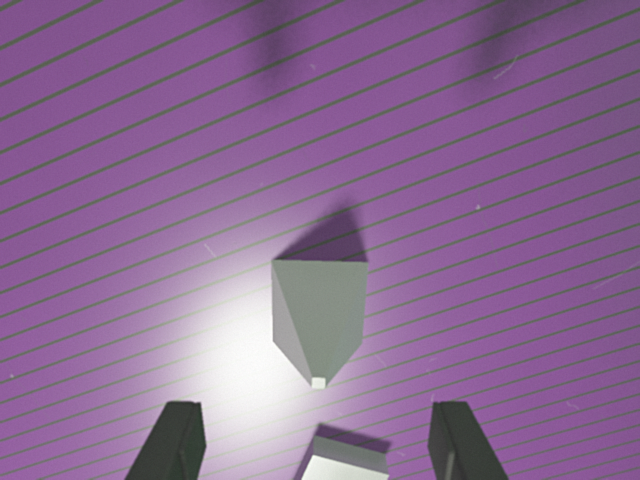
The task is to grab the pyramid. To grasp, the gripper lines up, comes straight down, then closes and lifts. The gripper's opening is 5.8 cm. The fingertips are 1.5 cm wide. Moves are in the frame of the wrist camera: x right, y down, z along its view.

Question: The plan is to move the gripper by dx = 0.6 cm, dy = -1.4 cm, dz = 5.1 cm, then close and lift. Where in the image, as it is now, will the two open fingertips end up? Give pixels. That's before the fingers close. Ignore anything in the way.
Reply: (257, 329) and (413, 329)

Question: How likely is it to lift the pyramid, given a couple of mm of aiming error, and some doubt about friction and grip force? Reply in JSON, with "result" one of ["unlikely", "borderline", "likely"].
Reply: {"result": "likely"}

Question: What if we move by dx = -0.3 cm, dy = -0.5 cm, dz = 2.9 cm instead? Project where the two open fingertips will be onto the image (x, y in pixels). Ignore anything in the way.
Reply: (219, 372) and (399, 372)

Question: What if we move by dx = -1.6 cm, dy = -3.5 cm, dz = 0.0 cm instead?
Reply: (140, 287) and (366, 288)

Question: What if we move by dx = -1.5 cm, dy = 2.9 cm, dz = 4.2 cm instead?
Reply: (191, 458) and (356, 458)

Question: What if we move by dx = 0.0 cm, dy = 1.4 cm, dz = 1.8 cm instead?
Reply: (220, 446) and (414, 446)
